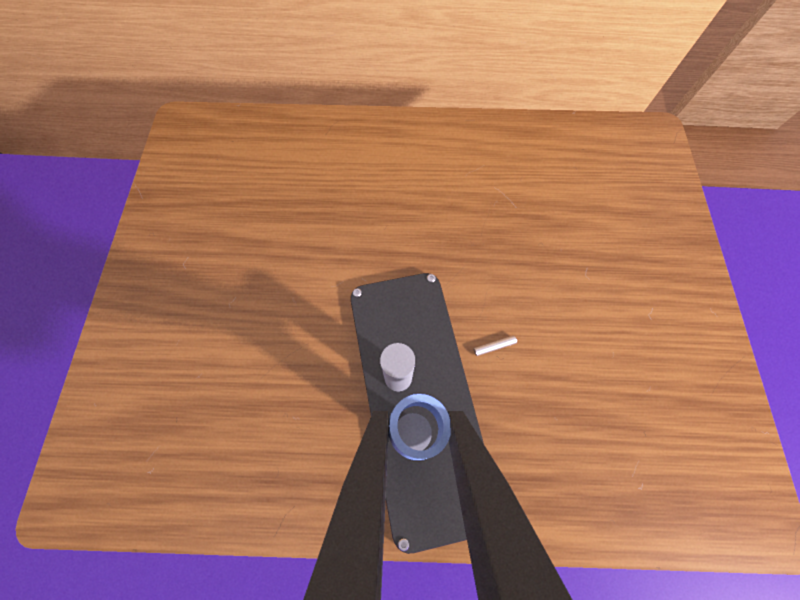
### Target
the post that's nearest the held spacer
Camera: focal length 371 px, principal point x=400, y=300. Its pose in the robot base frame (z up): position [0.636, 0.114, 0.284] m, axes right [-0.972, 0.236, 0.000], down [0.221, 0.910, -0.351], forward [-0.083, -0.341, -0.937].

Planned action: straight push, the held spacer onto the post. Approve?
Not yet. Swing the held spacer's tail end 6° left and 5° down in the image, pivoting on its leading end. Shift the held spacer 2 mm left and 2 mm down in the image. Then guide it straight on.
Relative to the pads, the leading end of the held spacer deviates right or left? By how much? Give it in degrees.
left, 6°
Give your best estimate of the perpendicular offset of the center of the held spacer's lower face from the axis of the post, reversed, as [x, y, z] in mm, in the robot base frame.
[1.9, 1.3, 0.0]
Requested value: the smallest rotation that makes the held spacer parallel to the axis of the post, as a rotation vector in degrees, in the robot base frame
[-3, 7, 0]
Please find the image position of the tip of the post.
x=413, y=432
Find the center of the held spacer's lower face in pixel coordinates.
x=416, y=428
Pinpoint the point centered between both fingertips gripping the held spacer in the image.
x=417, y=420
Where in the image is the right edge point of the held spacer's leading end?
x=445, y=428
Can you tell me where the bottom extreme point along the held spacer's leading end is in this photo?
x=417, y=460
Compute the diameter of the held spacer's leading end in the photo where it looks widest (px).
61 px
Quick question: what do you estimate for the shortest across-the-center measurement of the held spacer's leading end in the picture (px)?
57 px
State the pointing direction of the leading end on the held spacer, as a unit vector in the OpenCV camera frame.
[-0.11, 0.42, 0.90]
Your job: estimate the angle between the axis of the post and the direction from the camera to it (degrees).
2°
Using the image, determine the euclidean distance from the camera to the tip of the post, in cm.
18.1 cm
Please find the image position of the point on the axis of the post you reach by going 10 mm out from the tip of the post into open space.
x=413, y=432
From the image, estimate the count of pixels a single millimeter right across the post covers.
2.2
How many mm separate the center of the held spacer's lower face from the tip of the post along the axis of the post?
Hard to tell from nearly end-on: probably 0 to 18 mm. A side view would help.
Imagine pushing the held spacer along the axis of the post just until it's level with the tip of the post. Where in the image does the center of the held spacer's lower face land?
x=416, y=428
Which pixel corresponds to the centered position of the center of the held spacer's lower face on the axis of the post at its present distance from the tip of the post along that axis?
x=413, y=432
